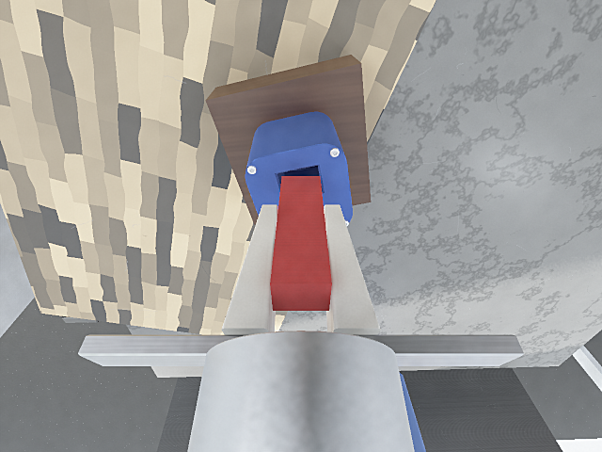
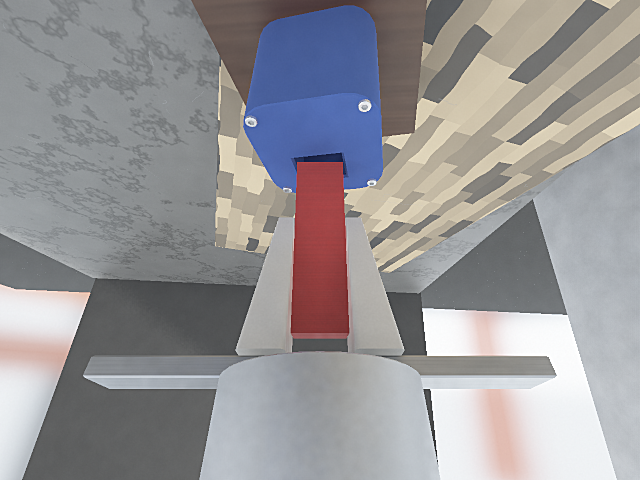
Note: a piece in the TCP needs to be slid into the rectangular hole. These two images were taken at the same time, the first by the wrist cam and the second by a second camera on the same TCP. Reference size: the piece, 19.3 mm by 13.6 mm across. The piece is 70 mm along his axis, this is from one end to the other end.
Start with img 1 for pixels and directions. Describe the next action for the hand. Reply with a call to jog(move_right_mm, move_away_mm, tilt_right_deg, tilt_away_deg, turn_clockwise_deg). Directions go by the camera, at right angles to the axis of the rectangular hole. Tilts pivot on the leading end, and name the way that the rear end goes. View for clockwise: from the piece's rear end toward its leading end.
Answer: jog(-0.1, -1.0, 2, 0, -12)
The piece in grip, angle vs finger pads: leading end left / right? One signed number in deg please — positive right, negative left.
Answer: 0
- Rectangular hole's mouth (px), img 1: (300, 183)
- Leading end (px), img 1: (300, 187)
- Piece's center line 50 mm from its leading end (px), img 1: (300, 255)
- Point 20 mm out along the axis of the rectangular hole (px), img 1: (302, 204)
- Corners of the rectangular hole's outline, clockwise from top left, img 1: (277, 174), (317, 166), (322, 191), (284, 199)
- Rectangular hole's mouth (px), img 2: (320, 168)
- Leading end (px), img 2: (320, 172)
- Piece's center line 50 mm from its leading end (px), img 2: (320, 280)
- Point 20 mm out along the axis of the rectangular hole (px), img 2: (318, 206)
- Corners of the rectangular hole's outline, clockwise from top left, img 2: (293, 159), (341, 154), (346, 176), (302, 180)
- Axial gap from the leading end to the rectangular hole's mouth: 2.9 mm
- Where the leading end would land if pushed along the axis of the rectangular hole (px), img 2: (320, 166)
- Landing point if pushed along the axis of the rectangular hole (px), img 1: (300, 185)
